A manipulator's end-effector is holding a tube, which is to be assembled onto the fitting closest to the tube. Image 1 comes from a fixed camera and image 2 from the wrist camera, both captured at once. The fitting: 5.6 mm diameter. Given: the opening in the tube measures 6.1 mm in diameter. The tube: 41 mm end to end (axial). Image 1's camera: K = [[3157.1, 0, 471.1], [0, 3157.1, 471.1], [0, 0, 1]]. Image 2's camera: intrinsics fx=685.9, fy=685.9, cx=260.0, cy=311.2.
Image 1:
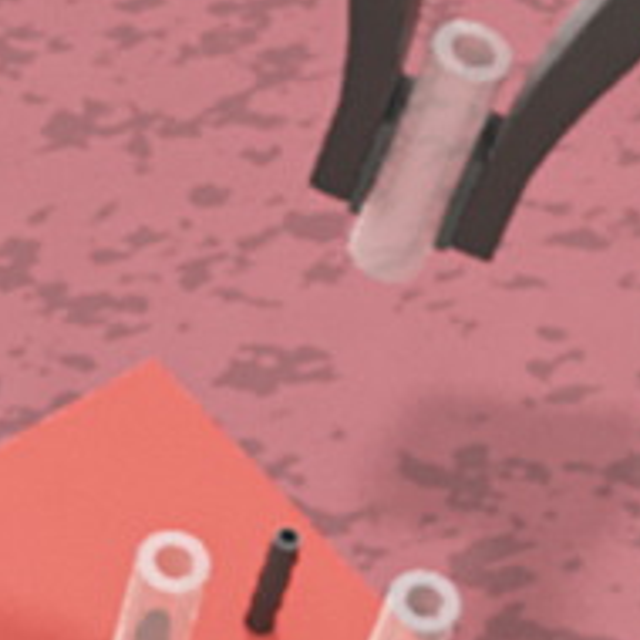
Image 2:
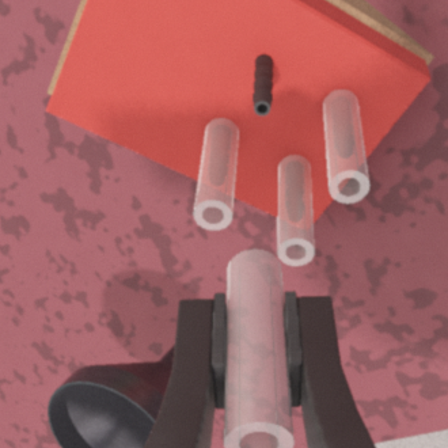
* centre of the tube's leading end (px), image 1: (385, 255)
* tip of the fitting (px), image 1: (288, 536)
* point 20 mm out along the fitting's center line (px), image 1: (313, 462)
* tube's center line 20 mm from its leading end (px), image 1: (426, 158)
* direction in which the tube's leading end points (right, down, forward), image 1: [-0.29, 0.59, 0.75]
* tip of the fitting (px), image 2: (262, 108)
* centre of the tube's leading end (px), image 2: (254, 269)
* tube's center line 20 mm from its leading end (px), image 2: (256, 344)
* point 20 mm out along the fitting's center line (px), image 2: (260, 152)
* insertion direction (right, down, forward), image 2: [0.02, -0.73, 0.68]
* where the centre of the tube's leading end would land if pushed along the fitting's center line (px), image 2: (262, 95)
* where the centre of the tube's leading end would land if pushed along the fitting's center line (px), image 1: (296, 517)

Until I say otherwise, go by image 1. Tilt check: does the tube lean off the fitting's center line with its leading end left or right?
left

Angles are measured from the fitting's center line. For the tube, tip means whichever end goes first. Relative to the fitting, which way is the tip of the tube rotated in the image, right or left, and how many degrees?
Left, 2.9 degrees

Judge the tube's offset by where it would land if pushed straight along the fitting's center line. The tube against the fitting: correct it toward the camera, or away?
toward the camera

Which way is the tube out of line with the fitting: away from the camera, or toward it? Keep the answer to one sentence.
It is out of line away from the camera.

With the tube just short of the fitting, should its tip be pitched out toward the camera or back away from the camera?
Back away from the camera

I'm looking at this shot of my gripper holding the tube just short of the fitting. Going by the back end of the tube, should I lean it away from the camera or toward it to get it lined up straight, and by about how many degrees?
Toward the camera, 3.5°
